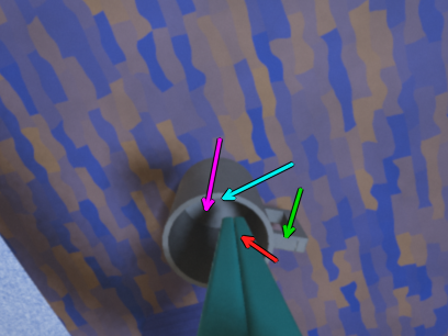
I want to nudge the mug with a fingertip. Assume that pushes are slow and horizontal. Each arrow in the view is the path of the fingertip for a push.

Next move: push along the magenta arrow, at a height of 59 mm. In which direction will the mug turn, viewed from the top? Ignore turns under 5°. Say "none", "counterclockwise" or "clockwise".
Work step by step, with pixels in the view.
The push goes from (219, 139) to (206, 208).
In the view, it goes mostly down.
The center of mass is at (225, 212). Projected to the push's height, it's at (226, 231).
The push's line passes left of the center of mass.
Pushing down, left of the center of mass, turns it counterclockwise.
Answer: counterclockwise
